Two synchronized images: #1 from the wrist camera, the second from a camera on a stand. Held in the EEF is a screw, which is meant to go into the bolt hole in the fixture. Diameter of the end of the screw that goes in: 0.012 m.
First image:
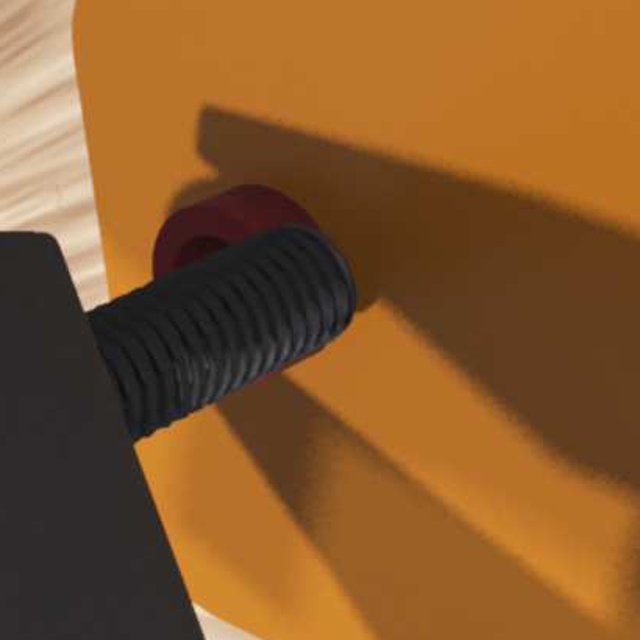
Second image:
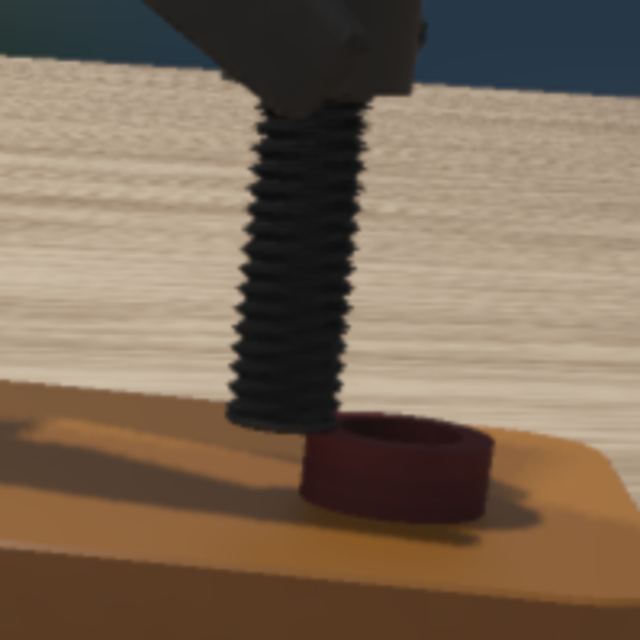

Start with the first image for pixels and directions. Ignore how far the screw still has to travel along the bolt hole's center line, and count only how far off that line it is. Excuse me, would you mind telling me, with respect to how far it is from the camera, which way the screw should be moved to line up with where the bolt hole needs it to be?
Farther from the camera
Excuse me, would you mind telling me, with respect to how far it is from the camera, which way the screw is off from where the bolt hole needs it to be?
Too near the camera
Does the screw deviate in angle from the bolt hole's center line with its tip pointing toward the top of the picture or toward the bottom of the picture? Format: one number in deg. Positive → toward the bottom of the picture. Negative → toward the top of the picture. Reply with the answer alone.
-1
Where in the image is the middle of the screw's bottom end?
[308, 280]
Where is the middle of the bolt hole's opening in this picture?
[218, 295]
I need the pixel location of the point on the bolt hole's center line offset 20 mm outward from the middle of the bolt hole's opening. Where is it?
[67, 364]
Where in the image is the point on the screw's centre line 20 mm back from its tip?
[153, 356]
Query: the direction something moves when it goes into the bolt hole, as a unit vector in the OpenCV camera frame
[0.80, -0.31, 0.52]
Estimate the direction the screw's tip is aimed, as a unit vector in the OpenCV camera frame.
[0.79, -0.31, 0.53]
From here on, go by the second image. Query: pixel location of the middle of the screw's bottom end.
[281, 423]
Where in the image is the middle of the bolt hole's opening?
[400, 430]
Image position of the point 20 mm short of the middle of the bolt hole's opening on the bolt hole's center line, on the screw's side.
[427, 230]
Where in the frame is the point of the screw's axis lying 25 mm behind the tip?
[307, 167]
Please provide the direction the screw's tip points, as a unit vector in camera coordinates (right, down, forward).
[-0.08, 0.92, 0.37]
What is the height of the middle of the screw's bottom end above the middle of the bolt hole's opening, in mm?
0 mm
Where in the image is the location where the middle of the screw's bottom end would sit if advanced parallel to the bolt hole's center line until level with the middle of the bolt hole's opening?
[281, 426]
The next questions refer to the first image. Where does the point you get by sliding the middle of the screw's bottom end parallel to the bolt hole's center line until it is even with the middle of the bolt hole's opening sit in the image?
[309, 279]
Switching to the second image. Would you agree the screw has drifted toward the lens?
Yes
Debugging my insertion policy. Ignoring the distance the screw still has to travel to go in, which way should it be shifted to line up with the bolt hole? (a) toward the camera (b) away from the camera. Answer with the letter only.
b
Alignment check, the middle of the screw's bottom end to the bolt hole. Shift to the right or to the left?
Right
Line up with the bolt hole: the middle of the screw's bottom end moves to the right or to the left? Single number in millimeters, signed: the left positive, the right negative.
-12
